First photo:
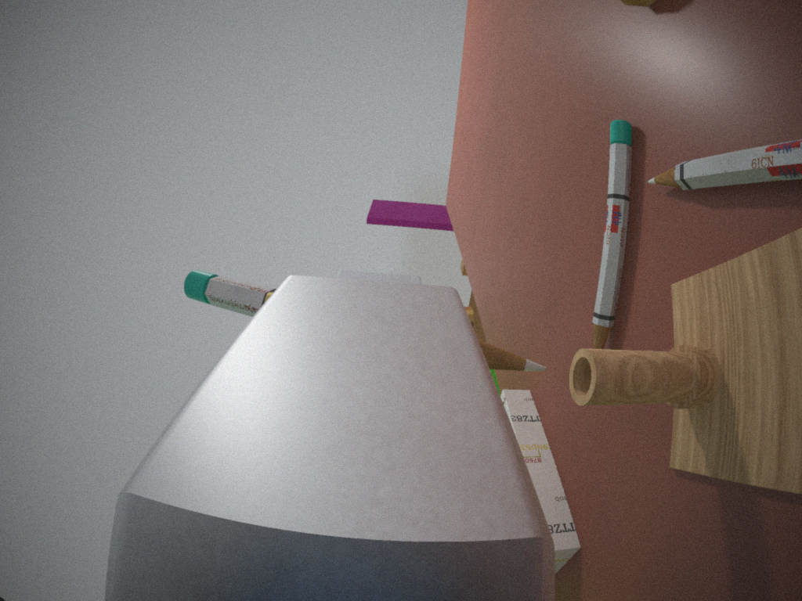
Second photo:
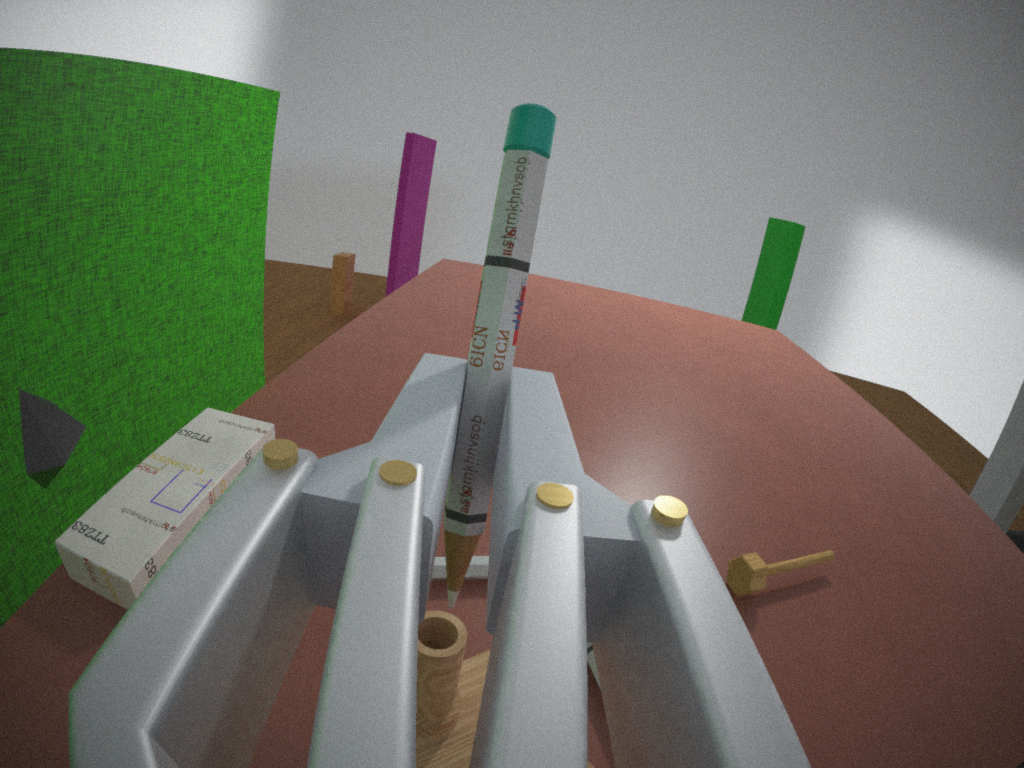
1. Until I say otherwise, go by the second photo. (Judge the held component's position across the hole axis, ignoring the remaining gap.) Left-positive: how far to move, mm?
2.4 mm
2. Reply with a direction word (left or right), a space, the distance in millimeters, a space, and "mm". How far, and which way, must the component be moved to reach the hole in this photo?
left 2.4 mm
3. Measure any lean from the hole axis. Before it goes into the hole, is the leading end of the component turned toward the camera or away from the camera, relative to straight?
toward
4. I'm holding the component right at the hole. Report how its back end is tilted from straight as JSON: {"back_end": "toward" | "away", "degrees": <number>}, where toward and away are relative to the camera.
{"back_end": "away", "degrees": 17.0}
